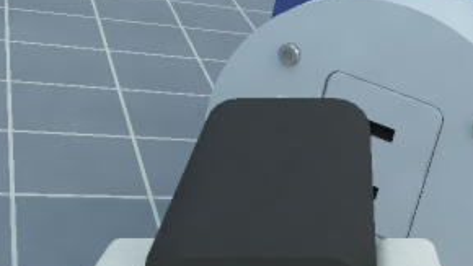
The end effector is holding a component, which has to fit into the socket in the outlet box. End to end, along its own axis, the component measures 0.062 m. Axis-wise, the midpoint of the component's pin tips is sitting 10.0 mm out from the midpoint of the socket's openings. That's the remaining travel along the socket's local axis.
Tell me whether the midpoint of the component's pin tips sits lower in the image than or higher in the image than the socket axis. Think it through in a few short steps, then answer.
Leading end at [295, 129], socket at [367, 158]
Gap along the axis ≈ 10.0 mm
Pushed straight in, it lands at [316, 114]
Its miss has a component of 38.4 px toward the top of the picture
Scale that way ≈ 4.86 px/mm
Offset = 38.4 / 4.86 = 7.9 mm
So: Higher
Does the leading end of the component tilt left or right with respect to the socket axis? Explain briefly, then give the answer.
Leading end at [295, 129]
30 mm back along its center line: [282, 206]
If it were straight, that would be at [216, 188]
The difference has a component of 61.2 px right
At about 5.94 px/mm, that's 61.2 / 5.94 = 10.3 mm
Its tail end leans asin(10.3 / 30) = 20° that way, so its leading end points left
So: Left
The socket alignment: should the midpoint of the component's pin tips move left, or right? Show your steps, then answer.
Leading end at [295, 129], socket at [367, 158]
Gap along the axis ≈ 10.0 mm
Pushed straight in, it lands at [316, 114]
Its miss has a component of 50.9 px left
Scale that way ≈ 4.81 px/mm
Offset = 50.9 / 4.81 = 10.6 mm
So: Right
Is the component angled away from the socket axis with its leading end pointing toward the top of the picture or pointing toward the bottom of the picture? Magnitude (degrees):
Up, 4°
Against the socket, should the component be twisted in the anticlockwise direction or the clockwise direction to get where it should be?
clockwise
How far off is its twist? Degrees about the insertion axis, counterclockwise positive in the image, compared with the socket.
+14
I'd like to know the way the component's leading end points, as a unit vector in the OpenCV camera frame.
[0.00, -0.31, 0.95]
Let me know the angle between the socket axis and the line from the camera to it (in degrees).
28°
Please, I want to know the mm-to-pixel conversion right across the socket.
4.9
